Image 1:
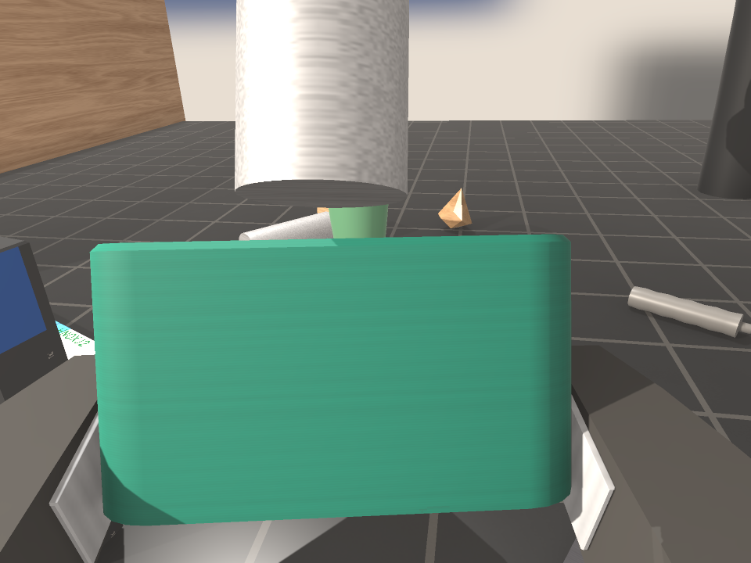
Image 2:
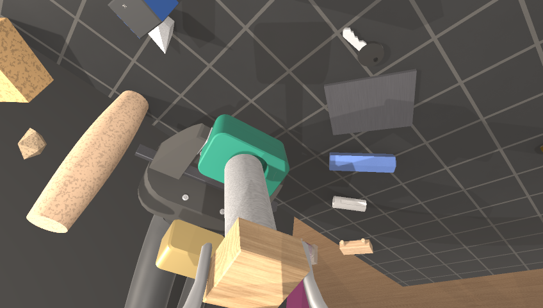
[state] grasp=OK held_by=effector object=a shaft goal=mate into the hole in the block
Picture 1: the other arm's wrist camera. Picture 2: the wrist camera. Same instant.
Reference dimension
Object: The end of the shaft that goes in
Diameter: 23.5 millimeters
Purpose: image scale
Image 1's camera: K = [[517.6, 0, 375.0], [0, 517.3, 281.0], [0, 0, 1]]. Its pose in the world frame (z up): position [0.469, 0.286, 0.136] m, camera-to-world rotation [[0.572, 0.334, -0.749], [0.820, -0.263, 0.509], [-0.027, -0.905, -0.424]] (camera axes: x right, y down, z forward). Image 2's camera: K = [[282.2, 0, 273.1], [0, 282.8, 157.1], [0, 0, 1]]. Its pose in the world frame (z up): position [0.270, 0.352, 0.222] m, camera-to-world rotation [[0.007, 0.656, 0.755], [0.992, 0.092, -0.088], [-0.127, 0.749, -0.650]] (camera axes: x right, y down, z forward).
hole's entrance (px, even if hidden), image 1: (366, 241)
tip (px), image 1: (322, 195)
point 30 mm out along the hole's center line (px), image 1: (361, 15)
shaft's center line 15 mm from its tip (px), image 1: (323, 87)
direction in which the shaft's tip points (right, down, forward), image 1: [-0.01, 1.00, 0.00]
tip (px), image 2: (243, 170)
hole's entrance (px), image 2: (250, 170)
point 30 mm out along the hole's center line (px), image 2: (251, 200)
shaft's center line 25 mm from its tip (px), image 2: (246, 194)
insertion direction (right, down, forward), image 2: [-0.10, -0.51, 0.85]
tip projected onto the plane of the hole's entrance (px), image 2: (243, 164)
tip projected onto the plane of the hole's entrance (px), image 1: (323, 242)

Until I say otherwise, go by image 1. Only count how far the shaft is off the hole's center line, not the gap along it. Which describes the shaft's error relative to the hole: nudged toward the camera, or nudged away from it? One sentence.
It's nudged away from the camera.

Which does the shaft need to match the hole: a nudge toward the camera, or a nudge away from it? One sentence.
It needs a nudge toward the camera.

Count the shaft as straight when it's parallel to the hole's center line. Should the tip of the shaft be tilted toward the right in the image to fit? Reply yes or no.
yes

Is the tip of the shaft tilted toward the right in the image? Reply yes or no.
no

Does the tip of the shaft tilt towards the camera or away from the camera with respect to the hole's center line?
towards

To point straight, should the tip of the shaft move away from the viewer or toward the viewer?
away
